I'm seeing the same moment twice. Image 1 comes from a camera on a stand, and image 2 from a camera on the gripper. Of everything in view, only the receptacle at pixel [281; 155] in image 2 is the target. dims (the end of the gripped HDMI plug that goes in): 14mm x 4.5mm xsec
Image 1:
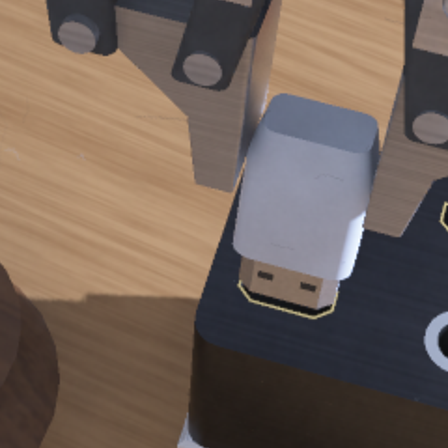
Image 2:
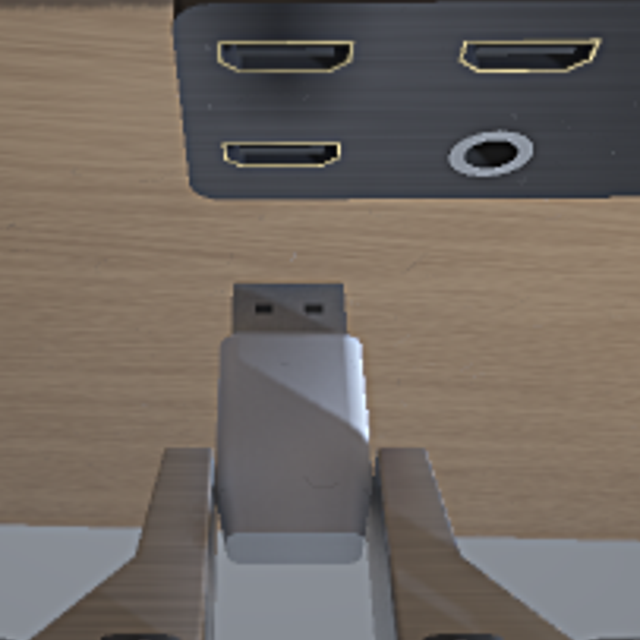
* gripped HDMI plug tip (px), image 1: (286, 289)
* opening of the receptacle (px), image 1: (286, 294)
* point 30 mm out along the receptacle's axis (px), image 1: (305, 192)
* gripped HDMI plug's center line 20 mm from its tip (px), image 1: (306, 191)
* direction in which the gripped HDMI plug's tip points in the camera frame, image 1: [-0.08, 0.61, 0.78]
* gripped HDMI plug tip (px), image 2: (287, 292)
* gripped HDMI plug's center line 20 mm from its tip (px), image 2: (291, 437)
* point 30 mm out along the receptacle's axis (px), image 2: (287, 380)
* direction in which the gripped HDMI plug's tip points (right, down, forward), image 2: [0.00, -0.65, 0.76]
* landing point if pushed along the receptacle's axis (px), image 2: (285, 185)
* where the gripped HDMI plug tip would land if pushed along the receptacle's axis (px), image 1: (277, 338)

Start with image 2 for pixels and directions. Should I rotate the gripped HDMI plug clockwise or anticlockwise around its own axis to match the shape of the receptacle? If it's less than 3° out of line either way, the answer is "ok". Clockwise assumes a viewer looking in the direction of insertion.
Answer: ok

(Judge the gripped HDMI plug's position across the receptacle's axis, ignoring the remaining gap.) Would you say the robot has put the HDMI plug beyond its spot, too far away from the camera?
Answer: Yes

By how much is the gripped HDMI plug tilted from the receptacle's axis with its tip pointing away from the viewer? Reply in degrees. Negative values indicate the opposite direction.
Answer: 13
